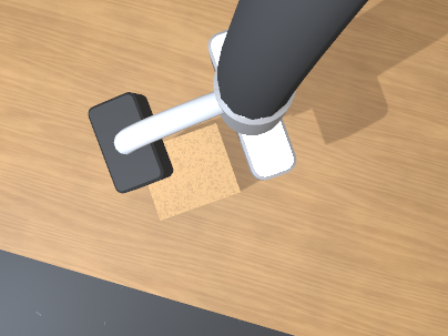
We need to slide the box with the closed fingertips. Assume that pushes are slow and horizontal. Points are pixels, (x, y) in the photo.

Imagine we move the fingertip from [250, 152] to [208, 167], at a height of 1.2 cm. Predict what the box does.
It slides along with almost no turn.
